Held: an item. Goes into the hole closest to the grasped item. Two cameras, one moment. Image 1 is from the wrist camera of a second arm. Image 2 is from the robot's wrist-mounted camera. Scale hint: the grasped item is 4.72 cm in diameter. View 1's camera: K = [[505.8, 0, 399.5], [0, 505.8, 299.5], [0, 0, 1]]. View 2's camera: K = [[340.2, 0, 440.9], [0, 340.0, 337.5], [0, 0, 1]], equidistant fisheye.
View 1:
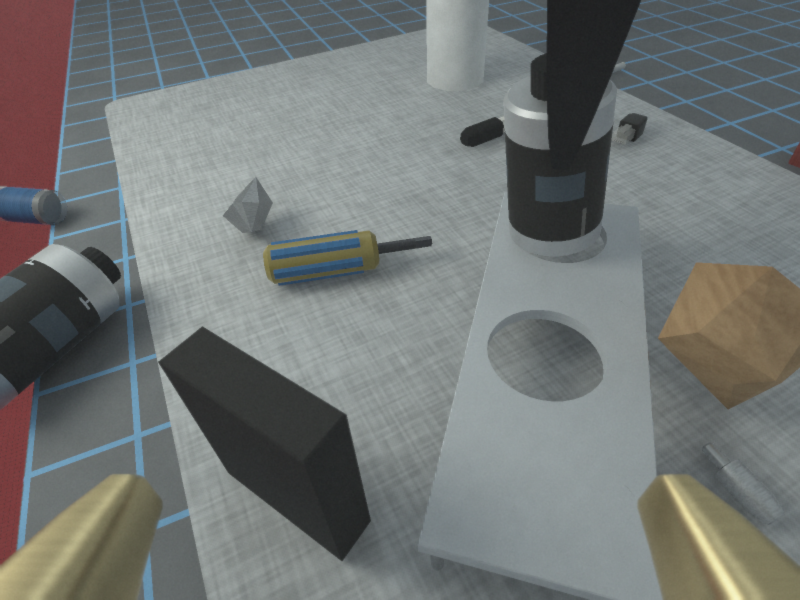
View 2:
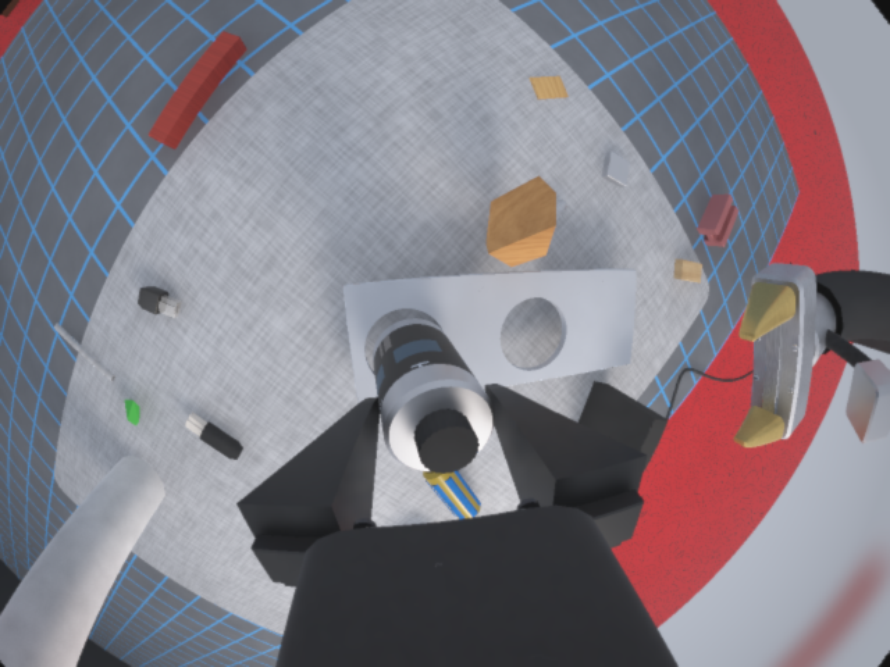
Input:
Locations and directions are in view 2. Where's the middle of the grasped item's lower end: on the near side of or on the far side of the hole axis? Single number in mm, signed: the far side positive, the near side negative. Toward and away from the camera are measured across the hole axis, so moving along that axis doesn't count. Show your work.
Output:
View 2: leading end at [411, 354], hole at [406, 349]
View 1: leading end at [554, 230], hole at [558, 232]
Let g be the gap along the axis, d the offset away from view 2's camera, and s the offset to the right in view 2
s ≈ 2.0 mm
In view 2 it looks 4.1 mm out along the axis: 0.29 g + 0.96 d - 0.02 s = 4.1
In view 1 it looks 0.7 mm out along the axis: 0.8 g - 0.21 d - 0.56 s = 0.7
Solving: g = 3.2 mm, d = 3.4 mm
=> 3.4

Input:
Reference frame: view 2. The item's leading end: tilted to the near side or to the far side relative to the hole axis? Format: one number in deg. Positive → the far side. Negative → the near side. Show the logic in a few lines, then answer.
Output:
Leading end at [411, 354]
50 mm back along its center line: [428, 398]
If it were straight, that would be at [425, 385]
The difference has a component of 13.1 px to the far side
At about 1.94 px/mm, that's 13.1 / 1.94 = 6.8 mm
Its tail end leans asin(6.8 / 50) = 8° that way, so its leading end points to the near side
=> -8

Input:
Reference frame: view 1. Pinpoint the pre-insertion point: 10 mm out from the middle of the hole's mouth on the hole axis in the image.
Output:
[561, 217]

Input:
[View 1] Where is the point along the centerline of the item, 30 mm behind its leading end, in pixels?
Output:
[555, 182]

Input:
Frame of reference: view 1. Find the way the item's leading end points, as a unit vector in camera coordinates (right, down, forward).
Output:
[0.18, 0.70, 0.69]

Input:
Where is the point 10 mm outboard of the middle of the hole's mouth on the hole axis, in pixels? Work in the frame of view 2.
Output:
[408, 354]

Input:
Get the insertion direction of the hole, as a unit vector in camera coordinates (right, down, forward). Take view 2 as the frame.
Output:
[-0.21, -0.24, 0.95]

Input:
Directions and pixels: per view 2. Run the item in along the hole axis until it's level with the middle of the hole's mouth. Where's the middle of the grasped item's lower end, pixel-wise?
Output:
[411, 353]

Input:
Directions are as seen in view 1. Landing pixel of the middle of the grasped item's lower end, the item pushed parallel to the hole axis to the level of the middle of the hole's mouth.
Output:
[553, 235]

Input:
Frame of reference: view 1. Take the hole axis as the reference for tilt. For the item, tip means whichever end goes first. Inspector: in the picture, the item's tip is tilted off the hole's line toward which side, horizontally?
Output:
Right

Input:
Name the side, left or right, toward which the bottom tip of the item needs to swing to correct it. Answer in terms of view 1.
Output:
left
